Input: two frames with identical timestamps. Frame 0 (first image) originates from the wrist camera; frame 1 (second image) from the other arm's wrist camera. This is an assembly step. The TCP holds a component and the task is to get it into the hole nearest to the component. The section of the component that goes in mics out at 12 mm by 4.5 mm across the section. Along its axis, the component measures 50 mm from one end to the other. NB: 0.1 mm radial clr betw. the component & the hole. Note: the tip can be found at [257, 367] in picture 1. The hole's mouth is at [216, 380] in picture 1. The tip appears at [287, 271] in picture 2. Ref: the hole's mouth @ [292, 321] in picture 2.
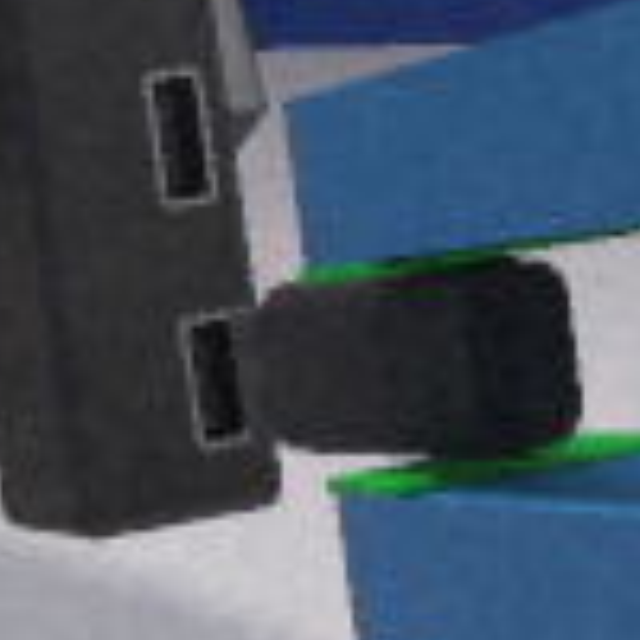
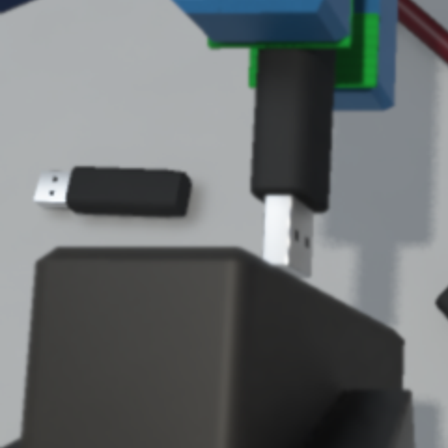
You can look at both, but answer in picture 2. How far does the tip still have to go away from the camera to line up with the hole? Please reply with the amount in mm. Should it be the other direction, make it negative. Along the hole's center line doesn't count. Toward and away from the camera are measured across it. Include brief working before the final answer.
Picture 2: tip at [287, 271], hole at [292, 321]
Picture 1: tip at [257, 367], hole at [216, 380]
Let g be the gap along the axis, d the offset away from picture 2's camera, and s the offset to the right in picture 2
s ≈ -1.2 mm
In picture 2 it looks 8.4 mm out along the axis: 0.99 g - 0.12 d = 8.4
In picture 1 it looks -1.2 mm across the axis (down is positive): 0.89 d + 0.45 s = -1.2
Solving: g = 8.4 mm, d = -0.7 mm
Answer: 0.7

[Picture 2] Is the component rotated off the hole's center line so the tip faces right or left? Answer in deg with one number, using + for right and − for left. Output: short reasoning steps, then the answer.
Tip at [287, 271]
30 mm back along its center line: [295, 103]
If it were straight, that would be at [295, 103]
The difference has a component of 0.0 px left
At about 6.02 px/mm, that's 0.0 / 6.02 = 0.0 mm
Its rear end leans asin(0.0 / 30) = 0° that way
Answer: 0

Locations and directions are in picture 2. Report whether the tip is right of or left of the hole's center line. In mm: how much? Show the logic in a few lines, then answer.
Tip at [287, 271], hole at [292, 321]
Gap along the axis ≈ 8.3 mm
Pushed straight in, it lands at [285, 320]
Its miss has a component of 7.6 px left
Scale that way ≈ 6.17 px/mm
Offset = 7.6 / 6.17 = 1.2 mm
Answer: 1.2 mm left

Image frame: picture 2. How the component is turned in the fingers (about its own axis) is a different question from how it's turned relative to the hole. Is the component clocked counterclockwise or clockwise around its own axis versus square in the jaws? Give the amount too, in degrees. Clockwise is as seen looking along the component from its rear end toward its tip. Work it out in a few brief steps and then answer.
Across its tip, its midline runs from [274, 271] to [300, 271]
Square in the fingers, that would run from [274, 271] to [300, 271]
So it's rolled about 0°
Answer: 0°

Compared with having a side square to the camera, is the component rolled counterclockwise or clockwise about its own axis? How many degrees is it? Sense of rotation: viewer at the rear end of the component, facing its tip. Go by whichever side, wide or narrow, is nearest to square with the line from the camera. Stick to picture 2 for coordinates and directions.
20° clockwise
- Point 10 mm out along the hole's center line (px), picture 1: [257, 379]
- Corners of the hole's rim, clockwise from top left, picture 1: [186, 325], [229, 317], [246, 435], [204, 443]
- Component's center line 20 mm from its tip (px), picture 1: [349, 363]
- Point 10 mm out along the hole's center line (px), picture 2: [295, 263]
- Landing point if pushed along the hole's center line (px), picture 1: [223, 368]

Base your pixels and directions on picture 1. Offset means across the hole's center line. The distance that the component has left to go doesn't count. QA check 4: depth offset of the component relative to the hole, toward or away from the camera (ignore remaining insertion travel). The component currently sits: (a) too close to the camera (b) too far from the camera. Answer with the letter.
b

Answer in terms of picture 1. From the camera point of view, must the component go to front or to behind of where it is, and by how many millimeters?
To front, 0.8 mm

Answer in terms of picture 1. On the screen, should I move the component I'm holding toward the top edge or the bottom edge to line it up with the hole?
bottom

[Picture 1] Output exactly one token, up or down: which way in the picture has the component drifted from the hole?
up
